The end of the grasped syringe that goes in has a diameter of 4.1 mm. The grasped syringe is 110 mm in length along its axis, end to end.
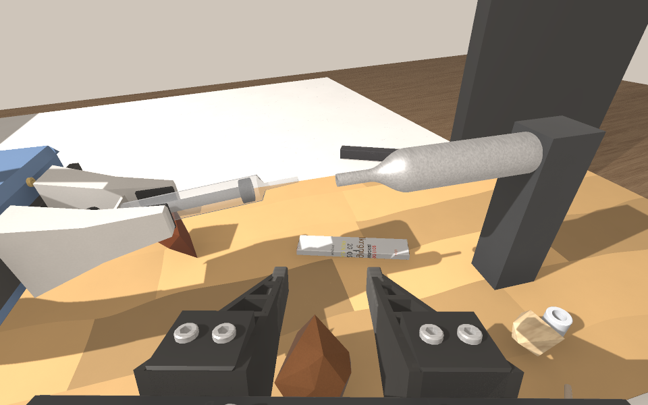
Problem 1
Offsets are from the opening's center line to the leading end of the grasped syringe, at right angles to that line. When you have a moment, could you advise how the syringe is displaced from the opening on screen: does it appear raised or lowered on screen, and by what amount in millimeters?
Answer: Raised, 4 mm
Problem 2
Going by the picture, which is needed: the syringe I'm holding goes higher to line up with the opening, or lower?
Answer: lower
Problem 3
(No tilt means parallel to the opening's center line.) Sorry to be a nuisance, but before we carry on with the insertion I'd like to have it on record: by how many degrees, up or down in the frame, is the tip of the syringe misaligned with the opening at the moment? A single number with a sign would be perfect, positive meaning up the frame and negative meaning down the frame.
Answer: +4°
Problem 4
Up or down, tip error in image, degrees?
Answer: Up 4°
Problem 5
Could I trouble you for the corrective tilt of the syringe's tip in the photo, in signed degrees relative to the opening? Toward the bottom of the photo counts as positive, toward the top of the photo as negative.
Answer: +4°
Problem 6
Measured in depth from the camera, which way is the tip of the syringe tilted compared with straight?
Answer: Toward the camera
